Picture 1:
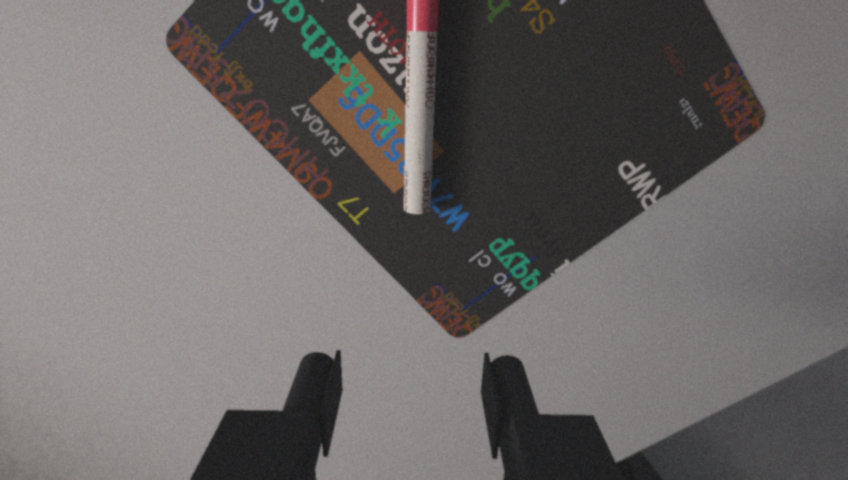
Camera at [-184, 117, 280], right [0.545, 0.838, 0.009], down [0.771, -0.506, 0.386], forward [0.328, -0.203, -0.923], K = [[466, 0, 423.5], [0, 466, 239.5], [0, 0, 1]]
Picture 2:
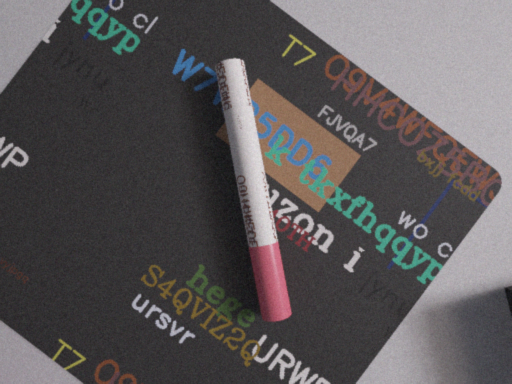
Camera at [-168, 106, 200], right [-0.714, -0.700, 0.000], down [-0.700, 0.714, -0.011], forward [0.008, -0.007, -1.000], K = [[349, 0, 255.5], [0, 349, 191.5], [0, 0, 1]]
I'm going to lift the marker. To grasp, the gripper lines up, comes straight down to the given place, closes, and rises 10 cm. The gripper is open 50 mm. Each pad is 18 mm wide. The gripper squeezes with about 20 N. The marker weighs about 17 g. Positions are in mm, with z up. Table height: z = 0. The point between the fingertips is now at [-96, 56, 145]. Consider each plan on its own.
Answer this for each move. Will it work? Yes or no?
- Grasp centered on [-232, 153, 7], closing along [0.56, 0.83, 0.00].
No
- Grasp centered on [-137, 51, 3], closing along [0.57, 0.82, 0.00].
No
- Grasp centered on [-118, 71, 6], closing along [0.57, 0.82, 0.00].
Yes
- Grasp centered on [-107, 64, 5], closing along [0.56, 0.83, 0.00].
Yes
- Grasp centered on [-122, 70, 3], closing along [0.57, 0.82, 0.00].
Yes
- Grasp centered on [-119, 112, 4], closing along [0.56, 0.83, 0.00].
No
